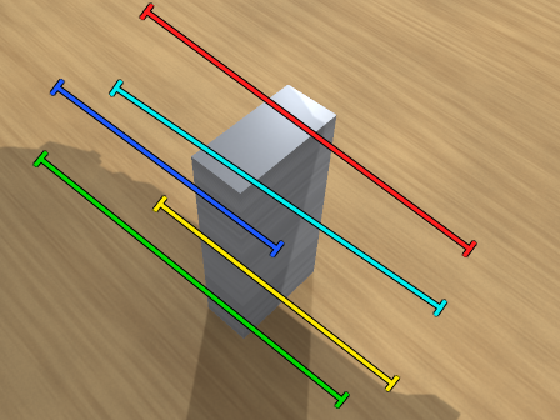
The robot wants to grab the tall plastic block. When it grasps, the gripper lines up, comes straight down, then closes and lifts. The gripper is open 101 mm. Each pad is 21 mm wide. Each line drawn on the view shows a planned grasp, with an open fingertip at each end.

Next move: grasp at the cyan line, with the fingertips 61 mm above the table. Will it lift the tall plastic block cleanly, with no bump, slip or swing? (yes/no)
yes
